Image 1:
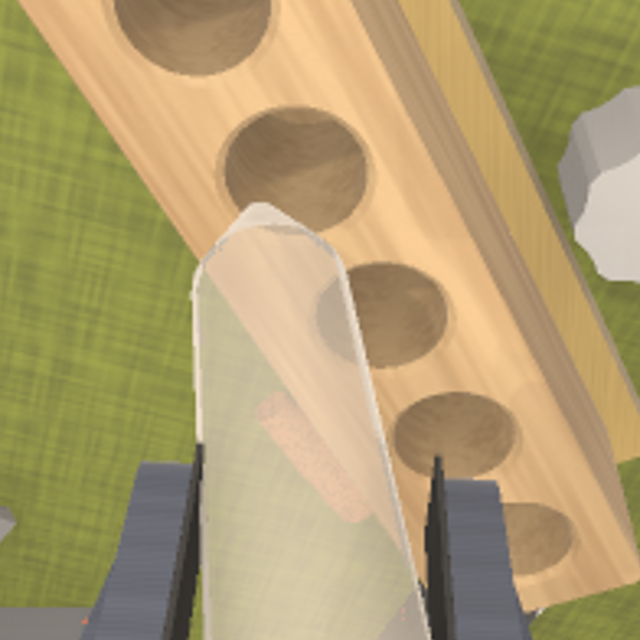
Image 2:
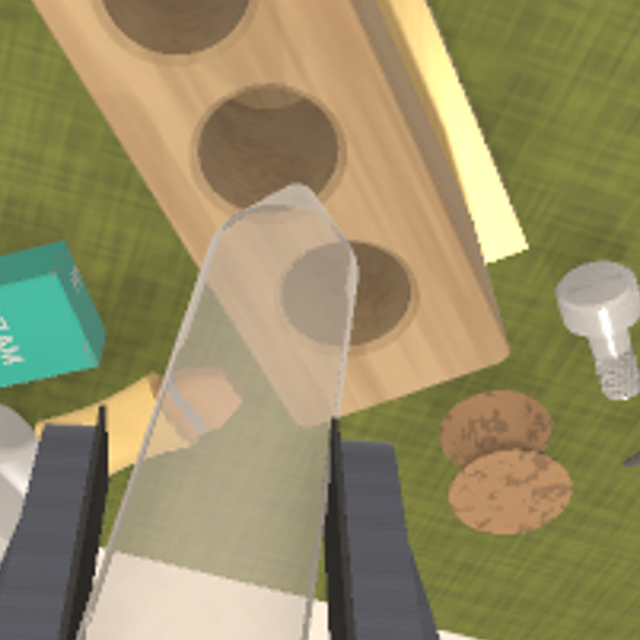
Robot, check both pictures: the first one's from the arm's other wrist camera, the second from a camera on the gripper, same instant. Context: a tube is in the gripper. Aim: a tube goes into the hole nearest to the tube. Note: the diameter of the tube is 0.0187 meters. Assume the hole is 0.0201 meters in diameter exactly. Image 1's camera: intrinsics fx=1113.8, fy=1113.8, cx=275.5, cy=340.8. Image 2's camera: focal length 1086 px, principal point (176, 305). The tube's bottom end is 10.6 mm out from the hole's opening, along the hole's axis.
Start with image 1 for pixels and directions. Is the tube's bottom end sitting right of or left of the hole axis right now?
left
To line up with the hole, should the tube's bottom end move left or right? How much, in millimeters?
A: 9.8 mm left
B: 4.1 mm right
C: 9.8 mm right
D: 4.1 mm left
B
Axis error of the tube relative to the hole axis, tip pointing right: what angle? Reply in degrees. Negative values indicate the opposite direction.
-8
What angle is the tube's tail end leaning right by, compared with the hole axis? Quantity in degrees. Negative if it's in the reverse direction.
8
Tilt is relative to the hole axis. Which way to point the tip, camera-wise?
Toward the camera.
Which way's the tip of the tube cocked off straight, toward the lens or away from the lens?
Away
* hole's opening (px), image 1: (295, 179)
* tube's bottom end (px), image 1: (260, 217)
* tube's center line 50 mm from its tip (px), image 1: (296, 490)
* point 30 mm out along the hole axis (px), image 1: (283, 309)
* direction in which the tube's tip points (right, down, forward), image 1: [-0.08, -0.61, 0.79]
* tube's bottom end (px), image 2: (297, 199)
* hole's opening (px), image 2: (267, 157)
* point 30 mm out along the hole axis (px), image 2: (267, 278)
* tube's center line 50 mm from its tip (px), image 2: (235, 461)
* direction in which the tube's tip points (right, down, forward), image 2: [0.21, -0.59, 0.78]
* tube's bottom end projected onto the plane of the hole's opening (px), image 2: (296, 160)
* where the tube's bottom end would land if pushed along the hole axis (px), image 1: (265, 176)
